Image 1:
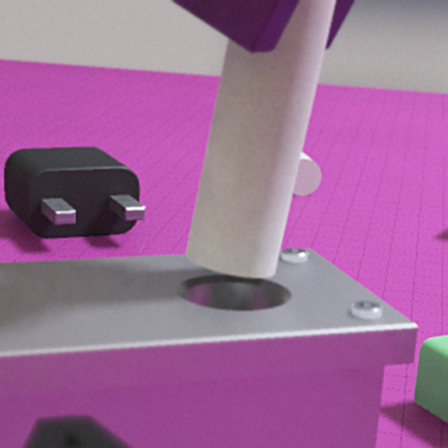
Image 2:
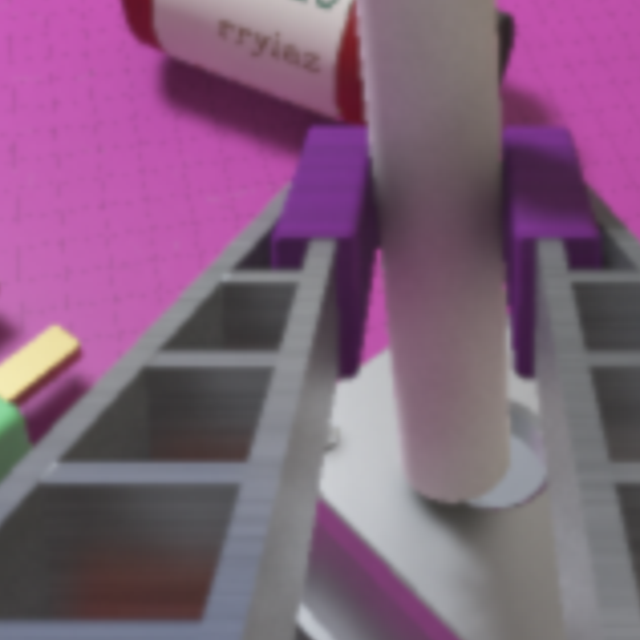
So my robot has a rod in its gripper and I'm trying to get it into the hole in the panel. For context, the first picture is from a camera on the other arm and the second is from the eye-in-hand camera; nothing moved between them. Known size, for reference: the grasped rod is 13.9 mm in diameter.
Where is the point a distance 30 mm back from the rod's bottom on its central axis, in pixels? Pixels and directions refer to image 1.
[272, 64]
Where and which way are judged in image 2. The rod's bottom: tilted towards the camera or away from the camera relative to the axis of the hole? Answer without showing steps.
Towards
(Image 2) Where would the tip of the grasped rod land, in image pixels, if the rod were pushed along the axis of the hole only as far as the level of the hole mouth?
[453, 469]
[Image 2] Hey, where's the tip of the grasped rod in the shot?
[455, 456]
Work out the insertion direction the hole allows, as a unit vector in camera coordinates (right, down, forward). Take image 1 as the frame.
[-0.05, 0.93, 0.37]
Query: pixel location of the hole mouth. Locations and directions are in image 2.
[490, 450]
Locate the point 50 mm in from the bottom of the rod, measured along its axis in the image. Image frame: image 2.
[434, 135]
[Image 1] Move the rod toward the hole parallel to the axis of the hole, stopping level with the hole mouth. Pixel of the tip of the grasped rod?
[229, 280]
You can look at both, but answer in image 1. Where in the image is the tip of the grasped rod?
[230, 263]
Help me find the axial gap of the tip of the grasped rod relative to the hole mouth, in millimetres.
2.7 mm
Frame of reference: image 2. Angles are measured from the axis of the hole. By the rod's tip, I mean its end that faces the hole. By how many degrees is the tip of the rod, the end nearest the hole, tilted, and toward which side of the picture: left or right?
7° to the right
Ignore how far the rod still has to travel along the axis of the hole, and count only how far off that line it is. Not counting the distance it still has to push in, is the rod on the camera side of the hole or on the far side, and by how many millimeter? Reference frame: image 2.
On the camera side, 3.6 mm.
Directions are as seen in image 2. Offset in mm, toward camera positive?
3.6 mm
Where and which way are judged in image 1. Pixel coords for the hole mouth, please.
[233, 291]
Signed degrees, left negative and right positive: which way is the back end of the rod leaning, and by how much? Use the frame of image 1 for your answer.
+8°
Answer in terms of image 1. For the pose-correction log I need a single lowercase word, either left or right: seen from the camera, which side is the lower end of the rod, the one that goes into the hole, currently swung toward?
left
